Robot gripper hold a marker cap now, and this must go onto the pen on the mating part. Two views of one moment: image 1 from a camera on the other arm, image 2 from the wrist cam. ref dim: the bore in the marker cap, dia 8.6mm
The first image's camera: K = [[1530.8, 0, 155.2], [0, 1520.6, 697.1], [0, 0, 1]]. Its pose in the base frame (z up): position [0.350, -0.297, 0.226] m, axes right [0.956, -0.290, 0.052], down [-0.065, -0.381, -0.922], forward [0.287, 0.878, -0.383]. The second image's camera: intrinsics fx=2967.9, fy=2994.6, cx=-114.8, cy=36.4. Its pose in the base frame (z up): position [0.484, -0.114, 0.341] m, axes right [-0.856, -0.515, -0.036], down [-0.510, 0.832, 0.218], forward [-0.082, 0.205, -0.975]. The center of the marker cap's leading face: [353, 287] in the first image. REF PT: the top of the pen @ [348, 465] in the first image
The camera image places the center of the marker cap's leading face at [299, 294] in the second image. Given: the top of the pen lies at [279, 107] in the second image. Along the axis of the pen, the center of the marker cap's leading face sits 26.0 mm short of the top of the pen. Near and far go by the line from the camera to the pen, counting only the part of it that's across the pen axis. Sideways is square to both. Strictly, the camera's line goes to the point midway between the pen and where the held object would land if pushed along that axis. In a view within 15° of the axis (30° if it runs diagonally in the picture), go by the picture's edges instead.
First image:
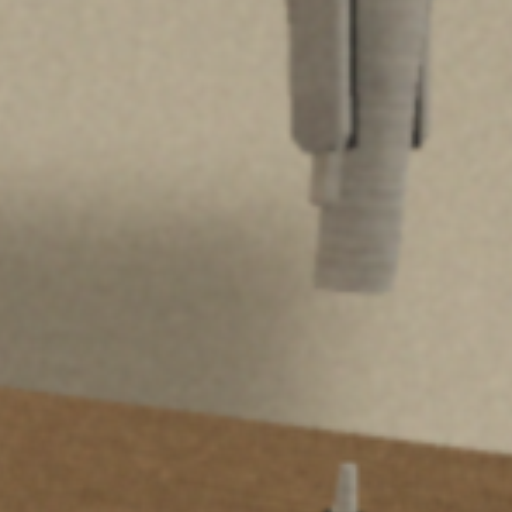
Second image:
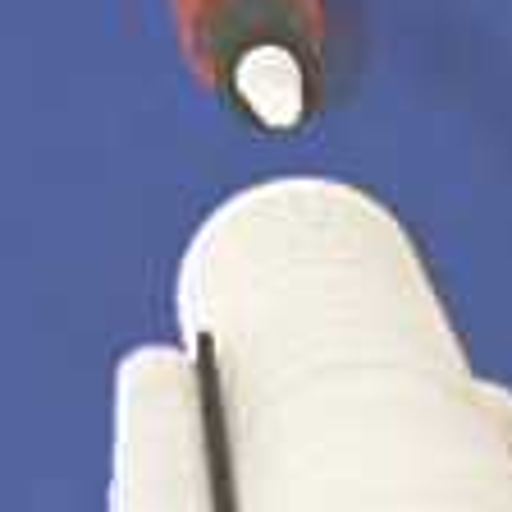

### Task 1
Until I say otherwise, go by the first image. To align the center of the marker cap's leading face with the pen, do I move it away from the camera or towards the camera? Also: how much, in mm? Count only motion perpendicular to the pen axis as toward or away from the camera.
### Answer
towards, 3.0 mm
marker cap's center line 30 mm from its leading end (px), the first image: [375, 69]
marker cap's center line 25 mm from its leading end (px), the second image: [358, 475]
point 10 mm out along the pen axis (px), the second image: [296, 150]
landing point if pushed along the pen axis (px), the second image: [255, 160]
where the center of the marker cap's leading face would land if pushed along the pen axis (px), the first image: [336, 459]
